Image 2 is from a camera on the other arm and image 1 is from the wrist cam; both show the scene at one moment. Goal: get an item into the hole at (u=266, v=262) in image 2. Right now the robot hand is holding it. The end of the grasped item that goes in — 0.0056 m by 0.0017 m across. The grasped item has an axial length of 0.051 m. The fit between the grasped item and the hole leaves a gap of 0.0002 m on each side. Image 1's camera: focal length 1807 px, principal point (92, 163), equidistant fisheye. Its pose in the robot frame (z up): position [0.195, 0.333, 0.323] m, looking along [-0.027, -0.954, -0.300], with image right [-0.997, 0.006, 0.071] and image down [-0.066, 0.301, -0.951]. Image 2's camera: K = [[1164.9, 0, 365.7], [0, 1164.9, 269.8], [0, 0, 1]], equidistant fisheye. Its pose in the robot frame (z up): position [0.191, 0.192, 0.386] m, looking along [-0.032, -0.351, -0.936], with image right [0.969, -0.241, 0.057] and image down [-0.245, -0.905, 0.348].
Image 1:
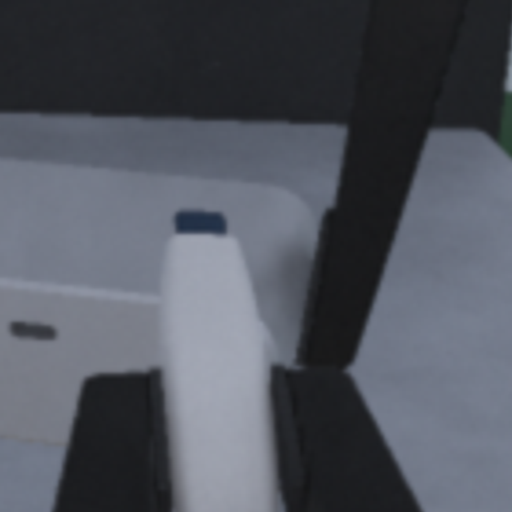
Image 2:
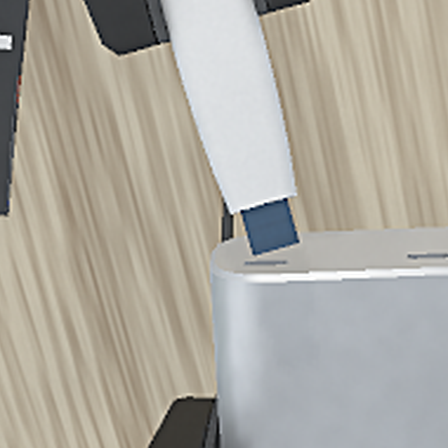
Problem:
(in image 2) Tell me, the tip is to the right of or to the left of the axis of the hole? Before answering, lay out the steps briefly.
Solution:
Tip at (276, 249), hole at (266, 262)
Gap along the axis ≈ 7.4 mm
Pushed straight in, it lands at (278, 310)
Its miss has a component of 10.8 px to the right
Scale that way ≈ 8.04 px/mm
Offset = 10.8 / 8.04 = 1.3 mm
=> right
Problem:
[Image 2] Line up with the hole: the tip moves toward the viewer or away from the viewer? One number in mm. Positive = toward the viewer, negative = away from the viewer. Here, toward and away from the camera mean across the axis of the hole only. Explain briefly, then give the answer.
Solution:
Image 2: tip at (276, 249), hole at (266, 262)
Image 1: tip at (199, 216), hole at (214, 352)
Let g be the gap along the axis, d the offset away from image 2's camera, and s the offset to the right in image 2
s ≈ 1.3 mm
In image 2 it looks 1.5 mm out along the axis: 0.96 g + 0.28 d = 1.5
In image 1 it looks -13.0 mm out along the axis: 0.46 g + 0.85 d + 0.25 s = -13.0
Solving: g = 7.3 mm, d = -19.6 mm
=> -19.6
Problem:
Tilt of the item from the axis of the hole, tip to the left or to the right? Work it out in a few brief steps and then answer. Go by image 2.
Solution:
Tip at (276, 249)
20 mm back along its center line: (229, 83)
If it were straight, that would be at (270, 75)
The difference has a component of 42.1 px to the left
At about 8.85 px/mm, that's 42.1 / 8.85 = 4.8 mm
Its back end leans asin(4.8 / 20) = 14° that way, so its tip points to the right
=> right
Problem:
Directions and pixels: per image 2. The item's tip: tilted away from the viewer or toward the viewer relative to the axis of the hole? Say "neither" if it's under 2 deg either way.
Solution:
toward
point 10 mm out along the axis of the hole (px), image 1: (198, 391)
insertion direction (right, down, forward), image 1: [0.23, -0.33, 0.91]
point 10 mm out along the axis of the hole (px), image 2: (263, 189)
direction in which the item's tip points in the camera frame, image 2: [0.28, 0.96, 0.02]
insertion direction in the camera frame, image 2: [0.01, 0.96, 0.29]
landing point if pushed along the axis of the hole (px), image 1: (211, 192)
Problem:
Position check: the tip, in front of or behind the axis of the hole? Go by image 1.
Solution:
in front
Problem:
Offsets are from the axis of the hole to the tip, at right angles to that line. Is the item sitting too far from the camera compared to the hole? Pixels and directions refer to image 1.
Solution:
No
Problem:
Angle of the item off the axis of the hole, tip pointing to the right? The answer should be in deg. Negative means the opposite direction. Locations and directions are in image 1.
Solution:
-18
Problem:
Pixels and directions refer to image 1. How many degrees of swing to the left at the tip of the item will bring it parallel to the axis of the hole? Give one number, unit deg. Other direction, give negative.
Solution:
-18
